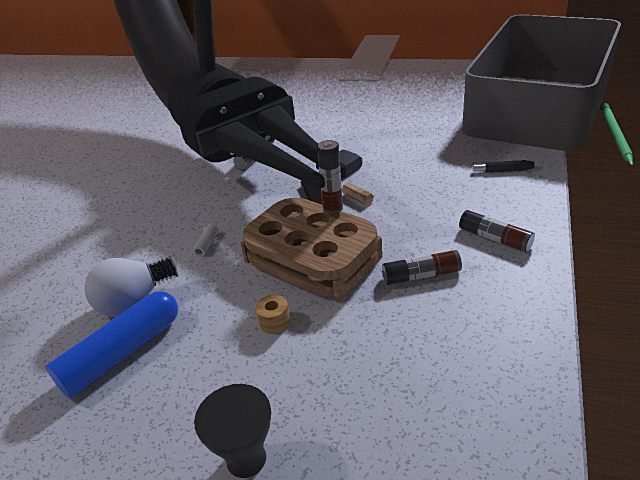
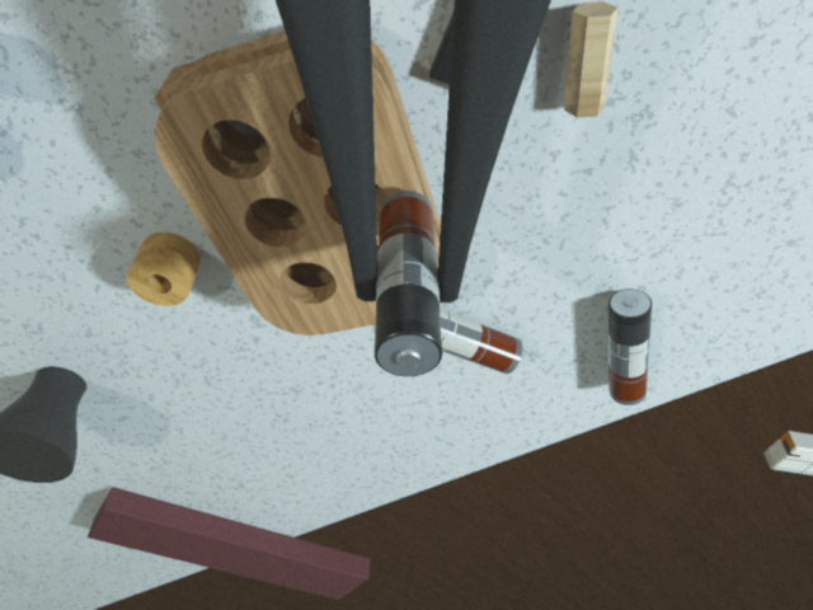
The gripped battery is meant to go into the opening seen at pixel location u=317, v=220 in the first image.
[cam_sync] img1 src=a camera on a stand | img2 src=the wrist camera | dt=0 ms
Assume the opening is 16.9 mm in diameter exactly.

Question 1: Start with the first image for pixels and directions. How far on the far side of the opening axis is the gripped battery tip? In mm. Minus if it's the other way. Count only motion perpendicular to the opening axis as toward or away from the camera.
7.3
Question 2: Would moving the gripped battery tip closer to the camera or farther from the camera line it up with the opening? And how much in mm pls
7.3 mm closer
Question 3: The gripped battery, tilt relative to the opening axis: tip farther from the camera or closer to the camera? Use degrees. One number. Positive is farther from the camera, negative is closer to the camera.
-0.5
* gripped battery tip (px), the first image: (333, 208)
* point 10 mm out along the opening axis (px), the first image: (316, 208)
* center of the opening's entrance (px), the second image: (355, 203)
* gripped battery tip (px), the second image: (406, 212)
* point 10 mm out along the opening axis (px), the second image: (353, 226)
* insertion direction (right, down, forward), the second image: [0.01, -0.70, 0.71]
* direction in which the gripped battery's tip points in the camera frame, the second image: [-0.01, -0.70, 0.71]
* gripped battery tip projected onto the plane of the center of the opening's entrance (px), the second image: (407, 205)
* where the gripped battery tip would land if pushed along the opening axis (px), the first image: (333, 212)
